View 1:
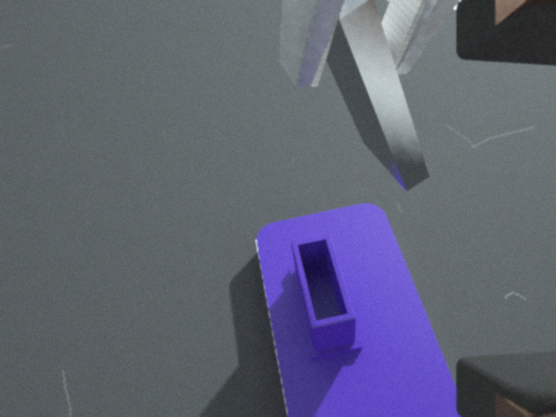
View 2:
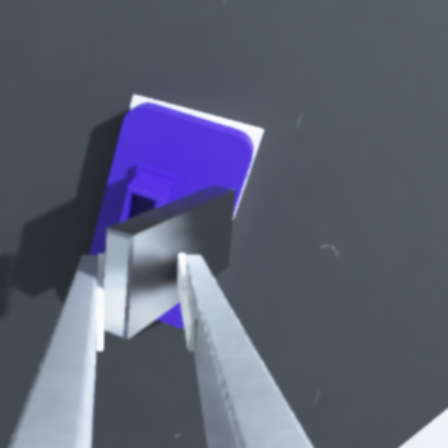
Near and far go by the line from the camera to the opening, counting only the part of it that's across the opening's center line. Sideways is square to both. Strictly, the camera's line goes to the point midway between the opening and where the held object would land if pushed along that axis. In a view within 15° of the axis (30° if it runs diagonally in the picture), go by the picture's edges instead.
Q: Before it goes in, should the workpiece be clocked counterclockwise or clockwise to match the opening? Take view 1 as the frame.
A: clockwise
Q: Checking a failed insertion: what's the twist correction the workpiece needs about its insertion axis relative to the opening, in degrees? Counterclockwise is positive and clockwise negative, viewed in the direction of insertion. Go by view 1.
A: -13°
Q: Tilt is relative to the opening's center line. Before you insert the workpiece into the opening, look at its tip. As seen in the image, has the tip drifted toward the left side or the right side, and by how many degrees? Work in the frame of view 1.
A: The right side, 18 degrees
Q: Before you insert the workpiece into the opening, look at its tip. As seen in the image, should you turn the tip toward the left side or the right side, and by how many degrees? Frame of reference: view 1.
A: The left side, 18 degrees
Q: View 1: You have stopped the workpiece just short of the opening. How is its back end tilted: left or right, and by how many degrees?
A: Left, 18°
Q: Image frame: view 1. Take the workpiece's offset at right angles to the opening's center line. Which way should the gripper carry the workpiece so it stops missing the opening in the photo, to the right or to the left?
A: It should carry it to the left.
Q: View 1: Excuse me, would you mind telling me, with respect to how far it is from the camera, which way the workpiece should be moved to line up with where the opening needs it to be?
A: Nearer the camera
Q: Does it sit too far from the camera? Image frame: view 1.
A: Yes.
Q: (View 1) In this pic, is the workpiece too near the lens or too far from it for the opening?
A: Too far
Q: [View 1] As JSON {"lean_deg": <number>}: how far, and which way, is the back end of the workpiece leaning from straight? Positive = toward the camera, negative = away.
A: {"lean_deg": 4}
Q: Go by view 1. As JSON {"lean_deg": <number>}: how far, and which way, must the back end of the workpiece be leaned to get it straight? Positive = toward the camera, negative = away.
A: {"lean_deg": -4}
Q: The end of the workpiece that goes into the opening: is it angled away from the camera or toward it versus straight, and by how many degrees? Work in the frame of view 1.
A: Away from the camera, 4°
